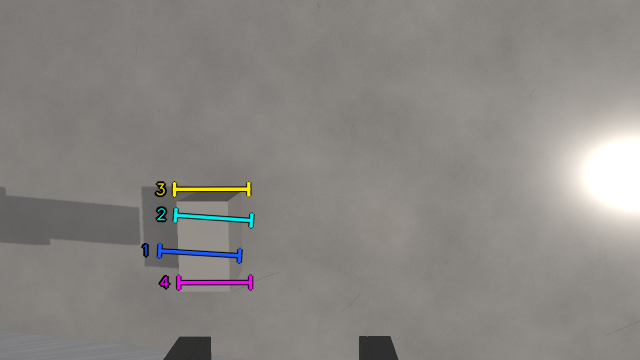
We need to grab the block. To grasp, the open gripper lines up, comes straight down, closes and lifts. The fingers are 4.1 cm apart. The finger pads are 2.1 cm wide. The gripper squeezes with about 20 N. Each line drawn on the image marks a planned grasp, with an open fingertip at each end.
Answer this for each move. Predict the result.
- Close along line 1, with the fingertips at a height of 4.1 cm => The fingers miss it, and close on air.
